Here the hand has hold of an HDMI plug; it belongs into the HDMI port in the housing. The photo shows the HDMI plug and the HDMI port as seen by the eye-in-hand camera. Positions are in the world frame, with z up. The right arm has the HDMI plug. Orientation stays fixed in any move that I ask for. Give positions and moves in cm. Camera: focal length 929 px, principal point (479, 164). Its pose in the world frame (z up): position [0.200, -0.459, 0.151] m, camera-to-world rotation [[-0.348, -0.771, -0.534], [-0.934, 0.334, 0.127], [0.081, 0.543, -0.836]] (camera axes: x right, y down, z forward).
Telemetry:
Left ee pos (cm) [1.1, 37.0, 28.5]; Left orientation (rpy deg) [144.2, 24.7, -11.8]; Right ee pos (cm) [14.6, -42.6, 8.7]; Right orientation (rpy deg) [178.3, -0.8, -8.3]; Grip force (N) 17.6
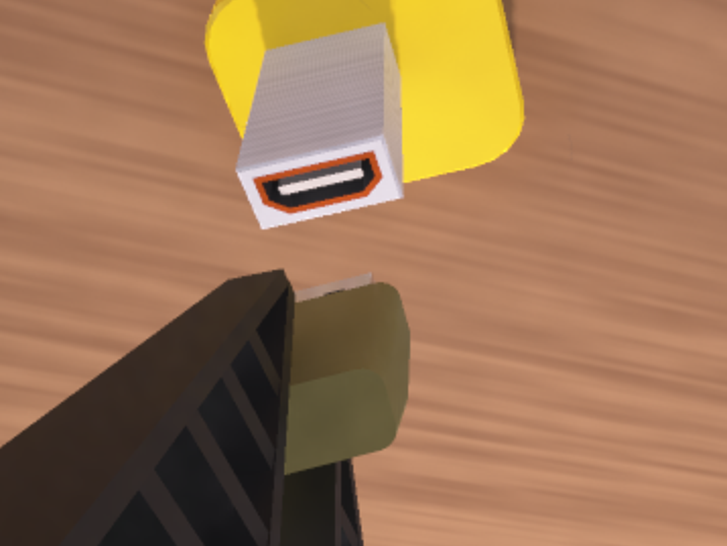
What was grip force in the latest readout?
17.6 N
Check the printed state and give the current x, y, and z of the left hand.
[1.1, 37.0, 28.5]
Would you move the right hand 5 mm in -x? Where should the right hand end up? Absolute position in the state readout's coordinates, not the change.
[14.1, -42.6, 8.7]
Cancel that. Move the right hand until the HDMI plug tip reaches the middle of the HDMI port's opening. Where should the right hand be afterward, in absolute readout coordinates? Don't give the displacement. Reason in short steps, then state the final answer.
Now at [14.6, -42.6, 8.7]
Move by [0.1, 0.0, -2.2]
x: 14.6 + 0.1 = 14.7
y: -42.6 + 0.0 = -42.6
z: 8.7 - 2.2 = 6.5
=> [14.7, -42.6, 6.5]
